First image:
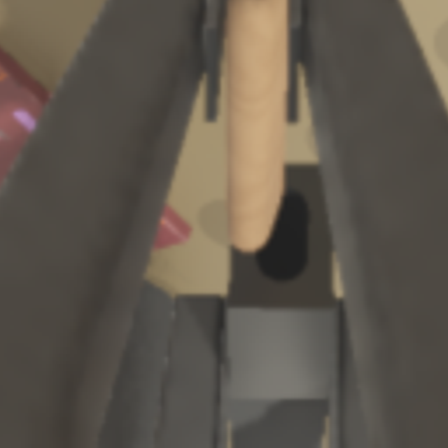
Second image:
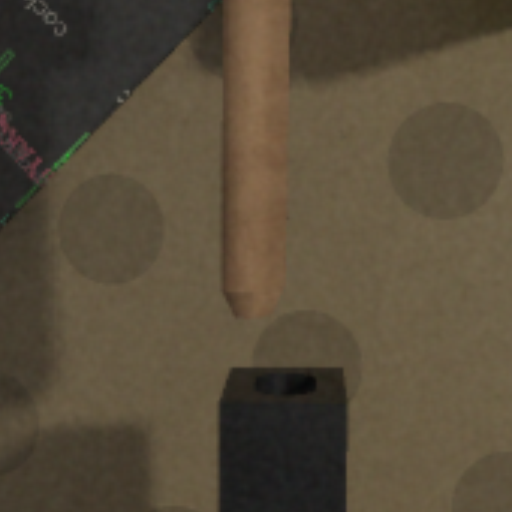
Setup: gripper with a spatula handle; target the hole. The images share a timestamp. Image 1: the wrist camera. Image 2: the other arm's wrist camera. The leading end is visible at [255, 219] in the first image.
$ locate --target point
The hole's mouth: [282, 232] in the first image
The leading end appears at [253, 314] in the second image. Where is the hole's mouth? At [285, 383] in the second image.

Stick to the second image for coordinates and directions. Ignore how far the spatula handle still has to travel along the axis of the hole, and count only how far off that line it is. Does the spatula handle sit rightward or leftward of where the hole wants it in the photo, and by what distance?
Leftward, 5 mm
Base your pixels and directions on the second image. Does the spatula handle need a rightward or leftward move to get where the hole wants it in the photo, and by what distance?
Rightward, 5 mm
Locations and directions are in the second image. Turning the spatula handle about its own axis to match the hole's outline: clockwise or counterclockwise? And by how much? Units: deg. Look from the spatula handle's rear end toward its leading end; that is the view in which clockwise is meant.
counterclockwise, 16 degrees
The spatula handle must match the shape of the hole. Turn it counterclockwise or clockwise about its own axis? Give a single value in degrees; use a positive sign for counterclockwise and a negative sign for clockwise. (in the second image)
+16
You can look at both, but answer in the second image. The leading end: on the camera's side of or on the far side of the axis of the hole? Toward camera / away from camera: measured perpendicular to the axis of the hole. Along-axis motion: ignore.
camera's side
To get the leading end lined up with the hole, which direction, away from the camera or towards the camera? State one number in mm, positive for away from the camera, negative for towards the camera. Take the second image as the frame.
+3
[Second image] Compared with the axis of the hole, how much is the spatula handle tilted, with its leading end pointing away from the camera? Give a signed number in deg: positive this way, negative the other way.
0
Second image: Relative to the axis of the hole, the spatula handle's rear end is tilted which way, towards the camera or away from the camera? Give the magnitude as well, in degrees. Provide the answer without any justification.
0 degrees
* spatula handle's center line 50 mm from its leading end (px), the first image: [258, 43]
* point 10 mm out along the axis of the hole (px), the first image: [283, 203]
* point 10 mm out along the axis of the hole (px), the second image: [286, 317]
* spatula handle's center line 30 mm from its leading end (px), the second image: [256, 102]
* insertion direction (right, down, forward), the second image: [-0.01, 0.99, 0.16]
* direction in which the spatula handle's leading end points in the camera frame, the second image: [-0.02, 0.99, 0.15]
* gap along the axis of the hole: 11 mm
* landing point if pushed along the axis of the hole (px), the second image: [253, 387]
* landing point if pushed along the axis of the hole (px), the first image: [255, 251]
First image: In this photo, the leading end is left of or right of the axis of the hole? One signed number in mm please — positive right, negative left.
-5
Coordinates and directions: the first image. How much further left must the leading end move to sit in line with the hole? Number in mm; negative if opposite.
-5
